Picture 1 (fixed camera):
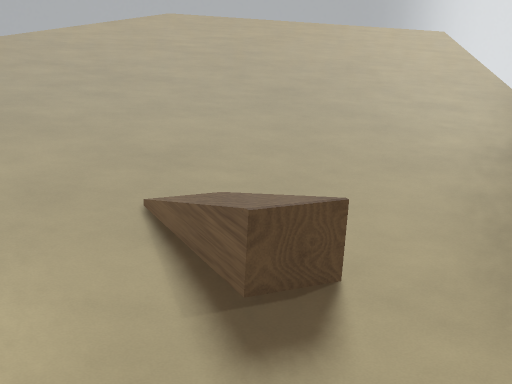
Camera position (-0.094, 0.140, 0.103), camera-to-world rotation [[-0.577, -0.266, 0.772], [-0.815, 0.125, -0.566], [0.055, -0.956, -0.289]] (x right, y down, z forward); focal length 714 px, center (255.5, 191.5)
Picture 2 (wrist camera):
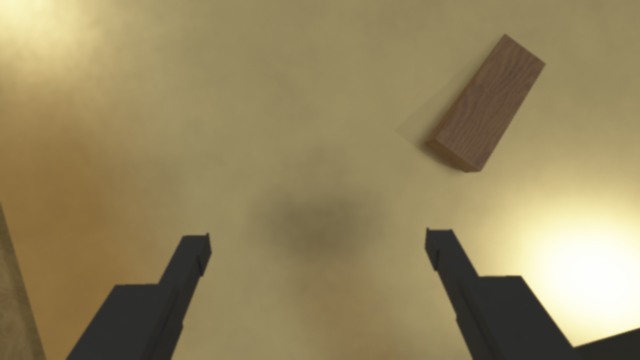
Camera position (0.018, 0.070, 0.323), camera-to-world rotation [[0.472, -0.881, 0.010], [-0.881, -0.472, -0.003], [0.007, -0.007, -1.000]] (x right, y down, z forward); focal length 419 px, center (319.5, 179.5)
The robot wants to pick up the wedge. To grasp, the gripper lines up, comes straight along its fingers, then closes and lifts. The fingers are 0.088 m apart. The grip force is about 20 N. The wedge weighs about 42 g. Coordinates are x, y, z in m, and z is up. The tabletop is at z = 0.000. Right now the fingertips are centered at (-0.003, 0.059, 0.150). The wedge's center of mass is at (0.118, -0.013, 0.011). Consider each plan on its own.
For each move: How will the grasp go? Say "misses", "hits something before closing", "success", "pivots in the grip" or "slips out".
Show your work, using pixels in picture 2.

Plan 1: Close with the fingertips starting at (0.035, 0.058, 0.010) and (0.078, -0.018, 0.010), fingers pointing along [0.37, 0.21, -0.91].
Open fingertips: (342, 170) and (459, 167)
Their height above the table: 0.010 m
Way in: a finger hits the wedge at (479, 171).
Answer: hits something before closing

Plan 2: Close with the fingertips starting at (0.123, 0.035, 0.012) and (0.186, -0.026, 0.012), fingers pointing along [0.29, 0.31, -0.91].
Open fingertips: (425, 81) and (537, 44)
Their height above the table: 0.012 m
Way in: clear.
The fingers overlap it by 0.005 m from their tips.
They meet a corner or a slope.
That's too steep for friction to hold.
Answer: slips out
